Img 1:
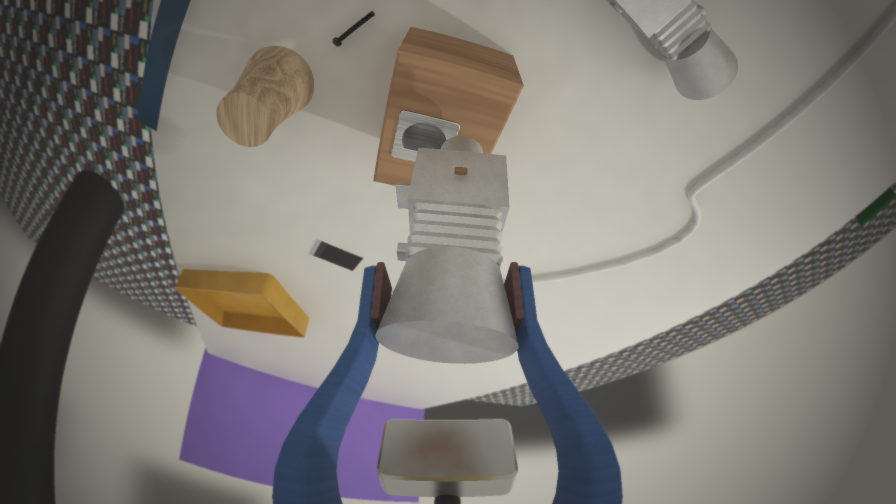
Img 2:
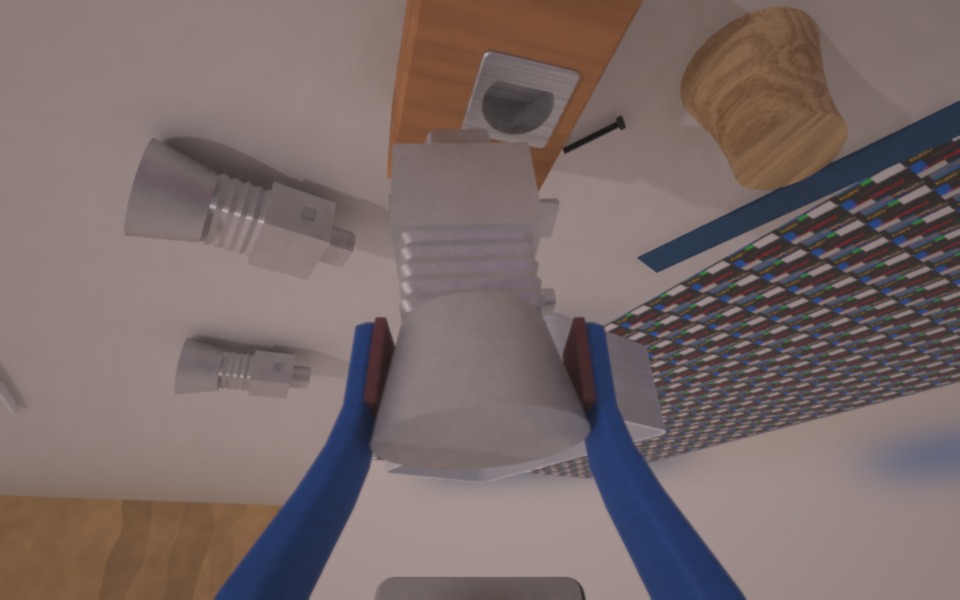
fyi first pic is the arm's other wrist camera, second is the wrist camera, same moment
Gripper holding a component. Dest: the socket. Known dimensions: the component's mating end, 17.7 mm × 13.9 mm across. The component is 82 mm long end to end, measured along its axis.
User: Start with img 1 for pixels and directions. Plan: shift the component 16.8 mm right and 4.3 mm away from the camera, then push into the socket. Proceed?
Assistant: No. That move goes the wrong way. Swing the component's back end 3° towards the camera, pivoting on its leading end. Turn it 13° clockwise, as seen from its back end. Shift the component 16.8 mm left and 4.3 mm away from the camera. Then slide it straight in.
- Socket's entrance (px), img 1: (423, 141)
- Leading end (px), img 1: (461, 151)
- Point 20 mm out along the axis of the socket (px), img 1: (419, 169)
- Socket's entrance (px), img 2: (517, 105)
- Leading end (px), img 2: (458, 143)
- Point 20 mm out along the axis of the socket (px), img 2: (524, 157)
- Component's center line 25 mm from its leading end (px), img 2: (463, 211)
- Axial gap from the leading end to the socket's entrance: 11.2 mm
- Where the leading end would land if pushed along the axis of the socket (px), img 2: (457, 116)
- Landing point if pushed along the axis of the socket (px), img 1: (462, 136)

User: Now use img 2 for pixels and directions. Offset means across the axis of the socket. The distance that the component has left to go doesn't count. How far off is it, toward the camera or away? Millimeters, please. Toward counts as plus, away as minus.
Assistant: -1.6 mm

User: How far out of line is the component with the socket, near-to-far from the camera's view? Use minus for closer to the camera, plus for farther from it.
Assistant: +1.6 mm

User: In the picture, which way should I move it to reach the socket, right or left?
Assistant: right

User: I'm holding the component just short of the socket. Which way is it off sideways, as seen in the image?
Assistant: Left.
